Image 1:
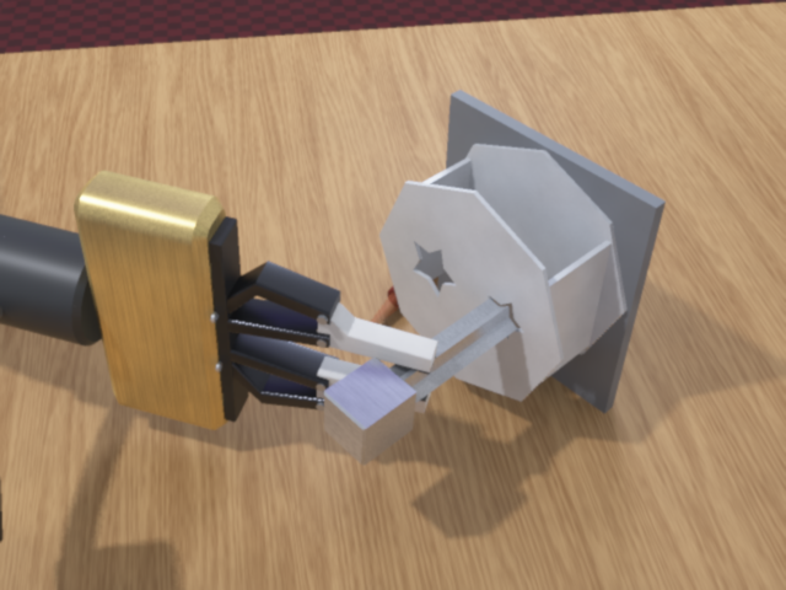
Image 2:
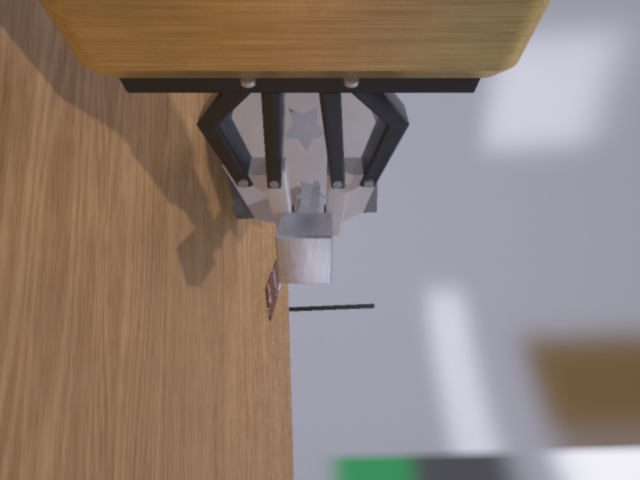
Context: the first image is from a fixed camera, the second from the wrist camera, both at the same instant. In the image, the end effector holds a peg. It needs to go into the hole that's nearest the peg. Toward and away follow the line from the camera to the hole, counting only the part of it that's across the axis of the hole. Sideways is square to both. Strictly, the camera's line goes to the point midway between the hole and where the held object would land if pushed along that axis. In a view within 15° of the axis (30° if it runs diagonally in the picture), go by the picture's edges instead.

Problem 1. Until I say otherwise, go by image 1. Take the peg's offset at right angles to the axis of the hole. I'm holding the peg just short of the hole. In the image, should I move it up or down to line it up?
down
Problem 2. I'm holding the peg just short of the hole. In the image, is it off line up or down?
up
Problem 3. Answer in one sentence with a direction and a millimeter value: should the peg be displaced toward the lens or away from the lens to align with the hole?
It should be displaced 2.5 mm away from the lens.
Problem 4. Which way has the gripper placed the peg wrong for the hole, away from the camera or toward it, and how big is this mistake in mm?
Toward the camera, 2.5 mm.
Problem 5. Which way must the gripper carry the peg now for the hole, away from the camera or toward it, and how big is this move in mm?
Away from the camera, 2.5 mm.
